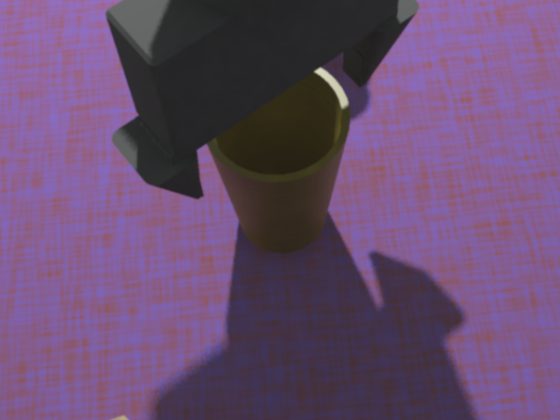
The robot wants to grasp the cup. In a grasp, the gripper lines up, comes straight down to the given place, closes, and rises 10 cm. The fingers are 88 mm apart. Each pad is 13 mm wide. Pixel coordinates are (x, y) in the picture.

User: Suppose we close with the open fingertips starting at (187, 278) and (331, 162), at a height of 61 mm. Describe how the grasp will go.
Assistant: A finger hits the cup on the way in.
